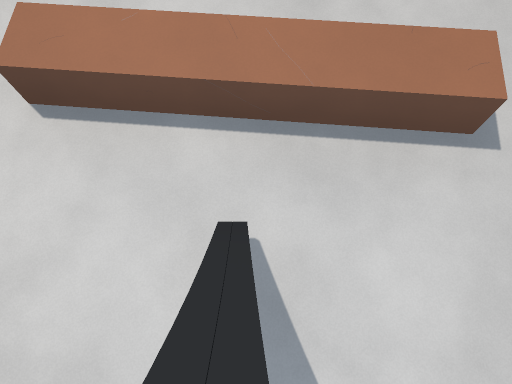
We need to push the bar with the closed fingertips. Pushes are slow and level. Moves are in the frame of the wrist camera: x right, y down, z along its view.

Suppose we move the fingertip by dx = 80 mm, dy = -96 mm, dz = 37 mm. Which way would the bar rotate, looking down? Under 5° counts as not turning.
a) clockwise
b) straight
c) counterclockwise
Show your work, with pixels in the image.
The push goes from [233, 228] to [397, 27].
In the image, it goes mostly up.
The center of mass is at [249, 69]. Projected to the push's height, it's at [249, 75].
The push's line passes right of the center of mass.
Pushing up, right of the center of mass, turns it counterclockwise.
Answer: c
